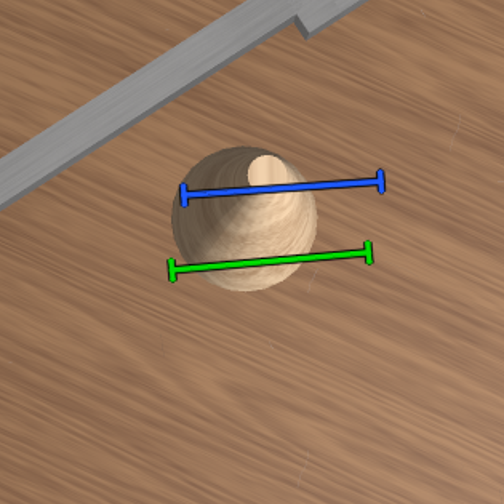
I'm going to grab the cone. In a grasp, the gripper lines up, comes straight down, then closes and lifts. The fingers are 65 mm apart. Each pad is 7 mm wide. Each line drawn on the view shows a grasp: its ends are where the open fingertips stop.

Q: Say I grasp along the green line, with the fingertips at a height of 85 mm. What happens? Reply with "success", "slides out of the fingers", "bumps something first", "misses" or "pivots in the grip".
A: misses
